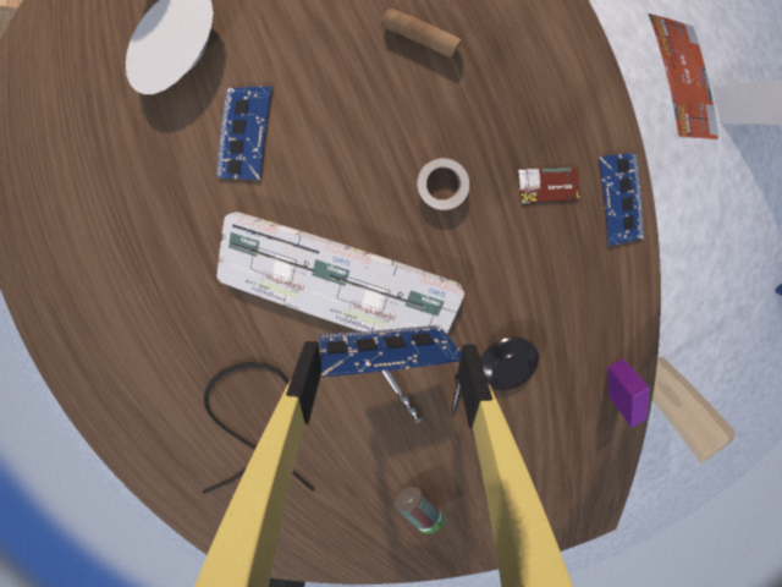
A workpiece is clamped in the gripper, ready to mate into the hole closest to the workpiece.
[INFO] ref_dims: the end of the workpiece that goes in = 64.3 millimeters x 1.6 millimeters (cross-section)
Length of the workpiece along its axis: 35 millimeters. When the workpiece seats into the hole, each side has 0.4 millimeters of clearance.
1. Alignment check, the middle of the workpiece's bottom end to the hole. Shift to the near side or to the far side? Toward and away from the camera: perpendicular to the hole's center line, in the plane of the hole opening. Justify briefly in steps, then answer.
Leading end at (381, 331), hole at (377, 291)
Gap along the axis ≈ 44.3 mm
Pushed straight in, it lands at (387, 298)
Its miss has a component of 4.5 px to the far side
Scale that way ≈ 1.43 px/mm
Offset = 4.5 / 1.43 = 3.1 mm
So: Near side
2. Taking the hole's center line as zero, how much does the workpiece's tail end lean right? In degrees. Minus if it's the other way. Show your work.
Leading end at (381, 331)
30 mm back along its center line: (394, 361)
If it were straight, that would be at (375, 363)
The difference has a component of 18.9 px right
At about 2.27 px/mm, that's 18.9 / 2.27 = 8.3 mm
Its tail end leans asin(8.3 / 30) = 16° that way, so its leading end points left
So: 16
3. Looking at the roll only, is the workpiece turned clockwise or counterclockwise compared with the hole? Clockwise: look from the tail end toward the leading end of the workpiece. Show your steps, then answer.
Across its leading end, its midline runs from (321, 335) to (436, 325)
Matched to the hole, that would run from (323, 319) to (433, 340)
So it's rolled about 17° counterclockwise
So: Counterclockwise
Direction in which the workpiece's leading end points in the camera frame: [-0.23, -0.35, 0.91]
